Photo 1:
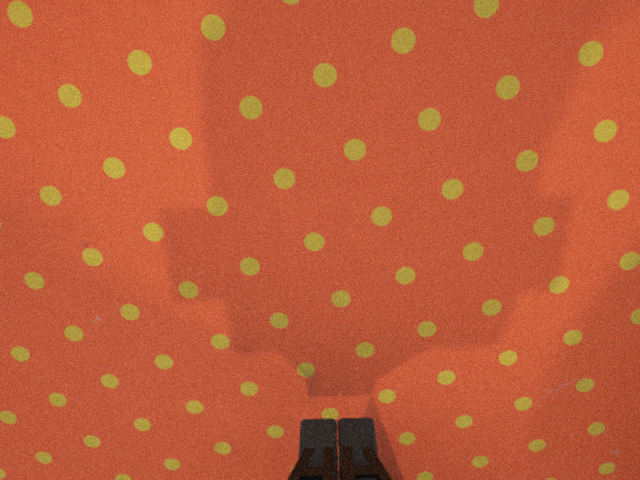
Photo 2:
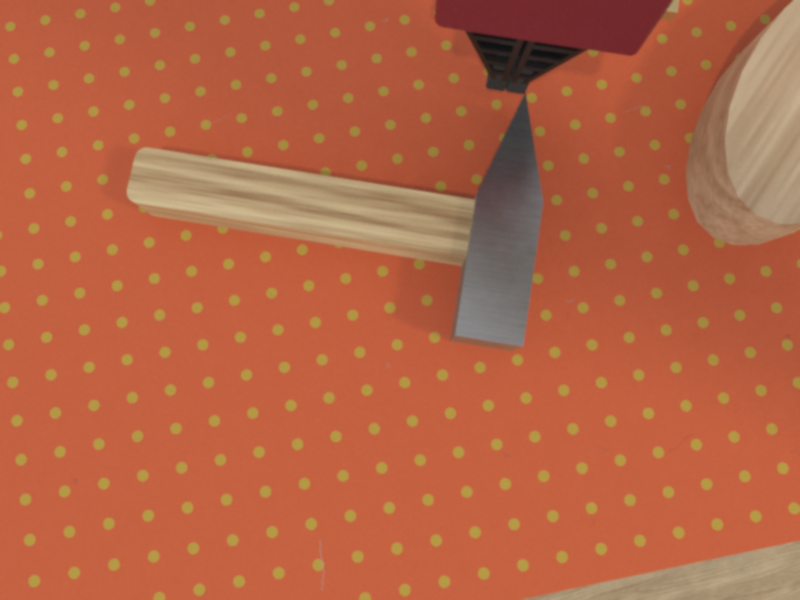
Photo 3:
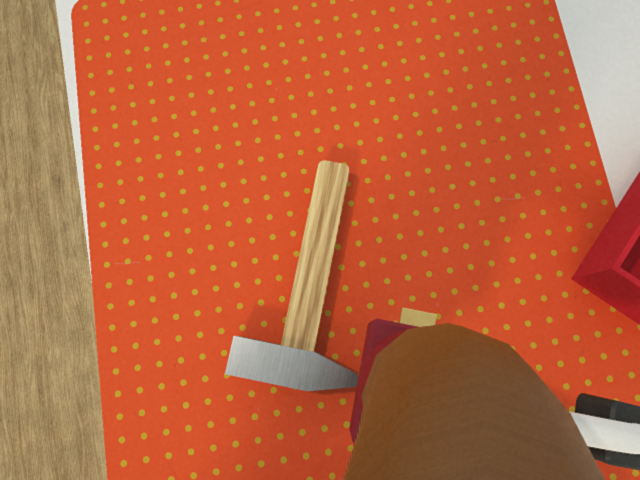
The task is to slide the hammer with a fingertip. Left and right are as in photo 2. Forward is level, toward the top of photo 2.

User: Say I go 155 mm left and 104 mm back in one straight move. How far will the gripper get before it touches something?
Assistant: About 79 mm
